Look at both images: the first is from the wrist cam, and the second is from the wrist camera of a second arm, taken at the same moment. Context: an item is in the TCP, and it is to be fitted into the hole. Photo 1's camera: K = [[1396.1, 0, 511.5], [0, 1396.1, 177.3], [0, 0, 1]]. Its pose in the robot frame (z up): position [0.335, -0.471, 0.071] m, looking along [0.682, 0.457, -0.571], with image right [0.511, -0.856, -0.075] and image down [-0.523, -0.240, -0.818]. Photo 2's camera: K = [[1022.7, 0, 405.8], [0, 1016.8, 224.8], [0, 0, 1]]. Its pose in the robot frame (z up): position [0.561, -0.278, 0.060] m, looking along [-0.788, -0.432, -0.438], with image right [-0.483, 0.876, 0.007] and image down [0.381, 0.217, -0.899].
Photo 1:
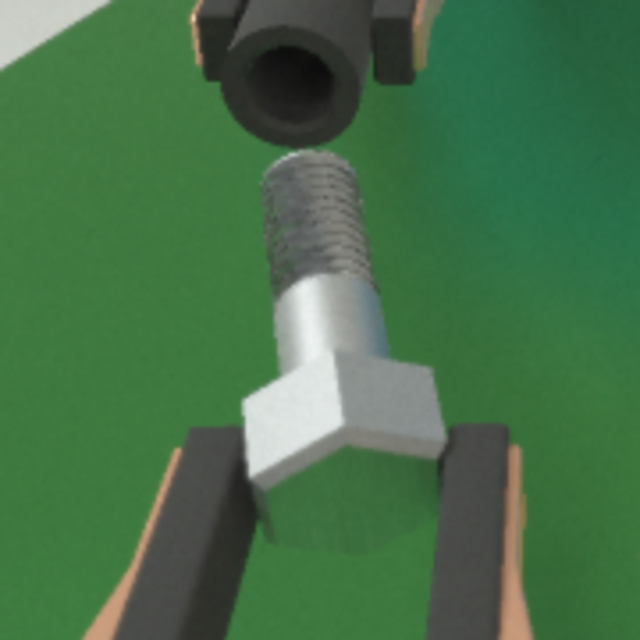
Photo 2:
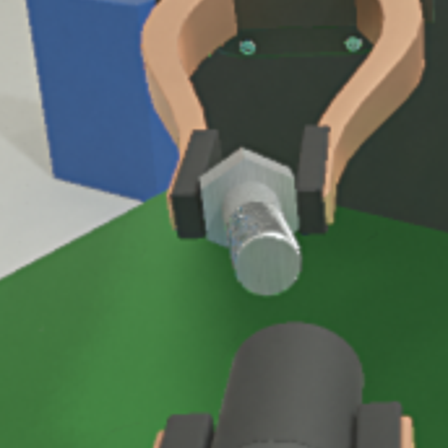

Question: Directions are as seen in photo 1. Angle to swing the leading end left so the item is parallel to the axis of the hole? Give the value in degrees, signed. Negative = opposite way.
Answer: -16
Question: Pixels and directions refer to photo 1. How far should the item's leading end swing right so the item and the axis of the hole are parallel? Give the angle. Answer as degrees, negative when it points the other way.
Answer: 16
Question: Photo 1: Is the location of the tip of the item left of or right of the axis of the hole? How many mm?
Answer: Right, 6 mm
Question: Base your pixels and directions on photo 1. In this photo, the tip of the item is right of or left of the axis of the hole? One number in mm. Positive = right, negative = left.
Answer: 6
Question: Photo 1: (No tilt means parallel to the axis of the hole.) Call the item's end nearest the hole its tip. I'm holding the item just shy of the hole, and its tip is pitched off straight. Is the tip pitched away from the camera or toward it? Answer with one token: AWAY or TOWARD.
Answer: TOWARD
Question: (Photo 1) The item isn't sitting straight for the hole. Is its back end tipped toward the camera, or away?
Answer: Away
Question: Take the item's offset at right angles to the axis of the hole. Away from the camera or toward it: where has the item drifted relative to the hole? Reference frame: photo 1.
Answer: Toward it
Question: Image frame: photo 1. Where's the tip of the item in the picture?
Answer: (309, 184)
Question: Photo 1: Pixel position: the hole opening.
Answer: (290, 88)
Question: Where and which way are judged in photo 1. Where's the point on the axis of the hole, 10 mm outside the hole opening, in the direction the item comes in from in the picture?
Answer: (278, 125)
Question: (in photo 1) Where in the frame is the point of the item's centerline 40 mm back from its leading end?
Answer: (348, 453)
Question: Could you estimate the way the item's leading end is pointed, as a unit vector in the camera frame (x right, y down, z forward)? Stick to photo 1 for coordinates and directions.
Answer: [-0.20, -0.66, 0.72]
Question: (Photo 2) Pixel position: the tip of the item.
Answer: (268, 265)
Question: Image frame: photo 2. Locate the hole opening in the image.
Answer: (297, 377)
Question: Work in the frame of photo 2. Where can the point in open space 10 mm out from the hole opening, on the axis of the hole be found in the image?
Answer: (303, 339)
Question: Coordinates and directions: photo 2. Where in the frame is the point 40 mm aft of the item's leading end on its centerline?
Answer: (249, 203)
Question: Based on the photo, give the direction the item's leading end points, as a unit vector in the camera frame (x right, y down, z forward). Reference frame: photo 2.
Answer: [0.23, 0.29, -0.93]
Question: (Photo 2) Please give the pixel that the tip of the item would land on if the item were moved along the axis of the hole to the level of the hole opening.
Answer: (245, 363)
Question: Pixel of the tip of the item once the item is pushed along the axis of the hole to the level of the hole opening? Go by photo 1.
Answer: (341, 70)
